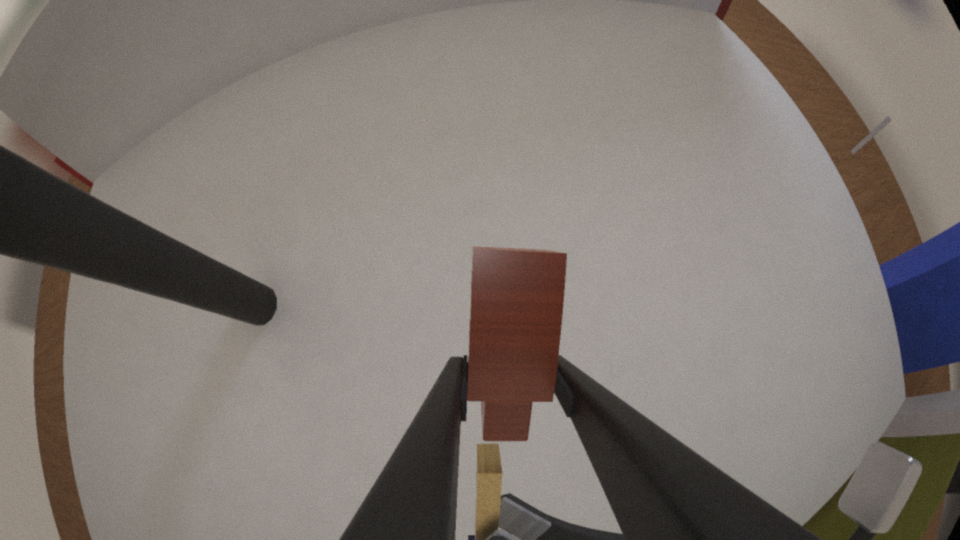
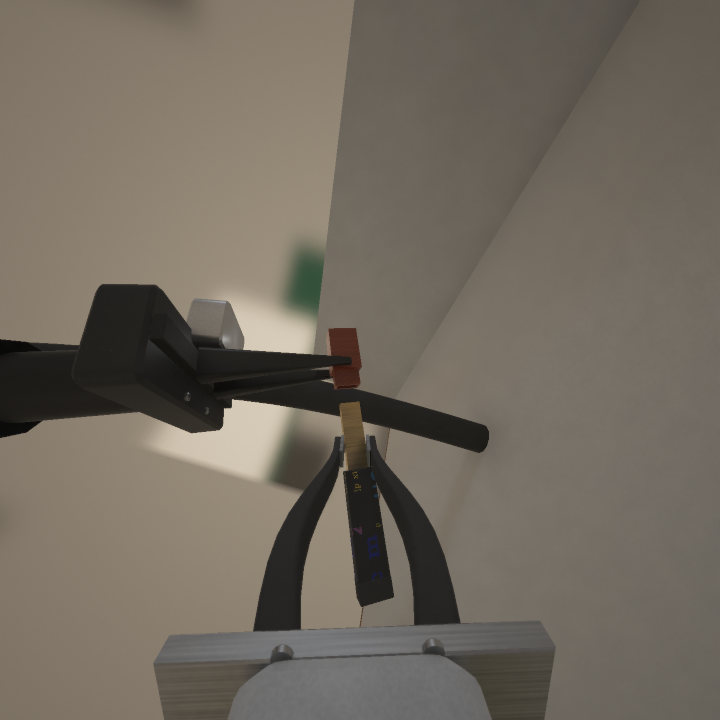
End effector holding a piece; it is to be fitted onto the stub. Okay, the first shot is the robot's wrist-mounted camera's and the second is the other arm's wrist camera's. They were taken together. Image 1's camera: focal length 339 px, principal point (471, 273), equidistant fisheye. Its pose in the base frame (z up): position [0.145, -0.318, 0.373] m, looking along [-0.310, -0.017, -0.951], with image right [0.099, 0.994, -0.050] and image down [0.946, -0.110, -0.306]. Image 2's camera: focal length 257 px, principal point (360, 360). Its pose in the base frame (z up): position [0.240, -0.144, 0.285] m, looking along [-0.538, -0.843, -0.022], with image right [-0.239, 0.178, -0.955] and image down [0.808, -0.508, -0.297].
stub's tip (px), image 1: (488, 457)
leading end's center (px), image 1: (502, 422)
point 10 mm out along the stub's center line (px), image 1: (489, 427)
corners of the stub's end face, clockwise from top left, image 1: (476, 443), (498, 443), (502, 473), (477, 473)
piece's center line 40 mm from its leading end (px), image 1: (513, 266)
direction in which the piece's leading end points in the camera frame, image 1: [-0.04, 0.99, 0.10]
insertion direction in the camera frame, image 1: [-0.01, 0.99, 0.10]
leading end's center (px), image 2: (347, 386)
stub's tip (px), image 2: (349, 403)
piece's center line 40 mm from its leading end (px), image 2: (341, 338)
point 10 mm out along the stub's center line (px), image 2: (347, 390)
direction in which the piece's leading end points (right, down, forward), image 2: [0.14, 0.93, -0.35]
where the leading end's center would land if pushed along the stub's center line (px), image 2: (349, 402)
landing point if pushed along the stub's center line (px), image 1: (500, 458)

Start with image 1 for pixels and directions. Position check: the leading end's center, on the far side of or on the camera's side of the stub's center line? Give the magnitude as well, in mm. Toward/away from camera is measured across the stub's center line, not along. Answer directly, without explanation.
camera's side, 0.1 mm

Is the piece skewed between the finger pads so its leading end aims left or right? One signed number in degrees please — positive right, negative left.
-2

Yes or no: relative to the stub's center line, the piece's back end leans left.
no

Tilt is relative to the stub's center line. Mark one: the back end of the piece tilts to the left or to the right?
right

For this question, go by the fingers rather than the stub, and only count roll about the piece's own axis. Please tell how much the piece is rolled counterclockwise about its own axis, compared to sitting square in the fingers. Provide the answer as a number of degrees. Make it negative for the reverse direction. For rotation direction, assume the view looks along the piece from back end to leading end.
0

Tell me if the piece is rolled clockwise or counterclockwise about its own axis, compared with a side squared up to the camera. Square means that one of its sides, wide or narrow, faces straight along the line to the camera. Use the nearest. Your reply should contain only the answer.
counterclockwise

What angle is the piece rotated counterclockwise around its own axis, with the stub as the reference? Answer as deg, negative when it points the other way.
0

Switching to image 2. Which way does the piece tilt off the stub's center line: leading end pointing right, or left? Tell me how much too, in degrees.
0°

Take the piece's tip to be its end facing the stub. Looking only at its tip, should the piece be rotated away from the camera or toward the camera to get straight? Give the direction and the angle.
Toward the camera, 2°

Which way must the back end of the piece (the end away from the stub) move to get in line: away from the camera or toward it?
Away from the camera
